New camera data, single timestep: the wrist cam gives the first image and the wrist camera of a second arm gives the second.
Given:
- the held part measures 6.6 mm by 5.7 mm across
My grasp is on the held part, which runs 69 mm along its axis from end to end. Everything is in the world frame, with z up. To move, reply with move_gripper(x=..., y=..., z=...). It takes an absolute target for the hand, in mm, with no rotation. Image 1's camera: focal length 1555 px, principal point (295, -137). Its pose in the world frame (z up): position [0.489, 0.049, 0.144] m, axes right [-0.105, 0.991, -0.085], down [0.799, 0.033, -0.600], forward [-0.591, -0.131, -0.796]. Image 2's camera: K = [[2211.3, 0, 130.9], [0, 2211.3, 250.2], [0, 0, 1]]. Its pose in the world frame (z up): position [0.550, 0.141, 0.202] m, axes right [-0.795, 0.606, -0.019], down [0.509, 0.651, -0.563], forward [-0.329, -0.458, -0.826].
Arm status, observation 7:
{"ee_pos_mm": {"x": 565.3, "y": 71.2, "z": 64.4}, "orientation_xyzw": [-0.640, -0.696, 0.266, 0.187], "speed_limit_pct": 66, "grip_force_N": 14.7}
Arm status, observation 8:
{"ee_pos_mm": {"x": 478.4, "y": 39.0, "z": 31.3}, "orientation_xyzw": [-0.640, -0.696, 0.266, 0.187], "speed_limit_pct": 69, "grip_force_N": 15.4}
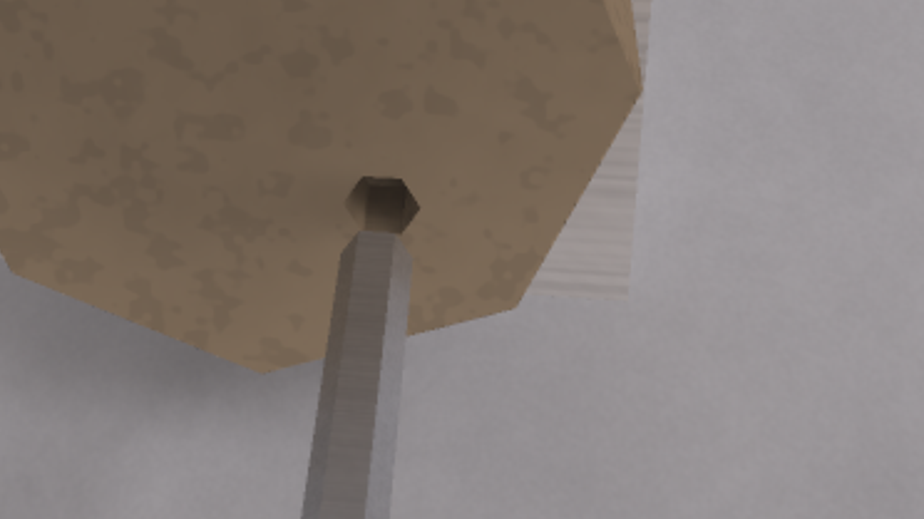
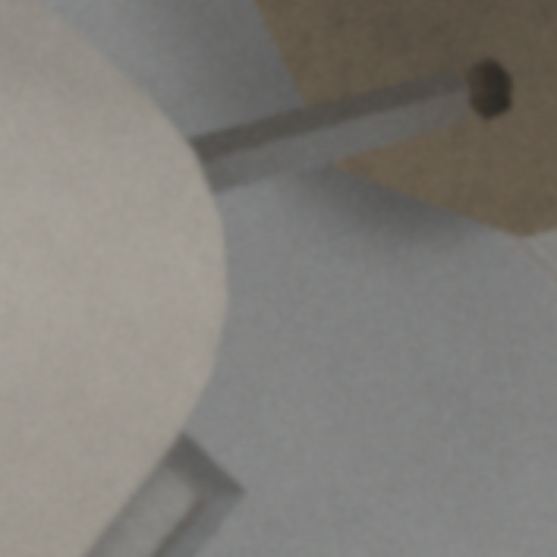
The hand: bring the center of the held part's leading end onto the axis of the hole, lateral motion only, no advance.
move_gripper(x=478.4, y=38.8, z=31.3)

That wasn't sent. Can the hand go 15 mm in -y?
move_gripper(x=478.4, y=24.0, z=31.3)
